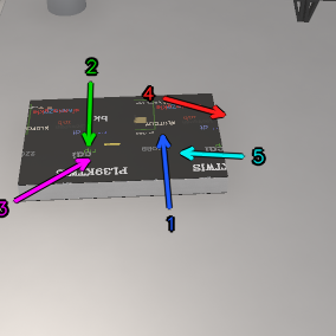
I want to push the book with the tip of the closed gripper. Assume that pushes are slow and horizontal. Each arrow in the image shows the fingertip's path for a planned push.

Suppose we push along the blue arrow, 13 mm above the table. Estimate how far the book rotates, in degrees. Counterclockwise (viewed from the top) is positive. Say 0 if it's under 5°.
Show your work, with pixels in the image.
The push goes from (169, 207) to (162, 136).
In the image, it goes mostly up.
The center of mass is at (122, 143).
The push's line passes right of the center of mass.
Pushing up, right of the center of mass, turns it counterclockwise.
Answer: 27
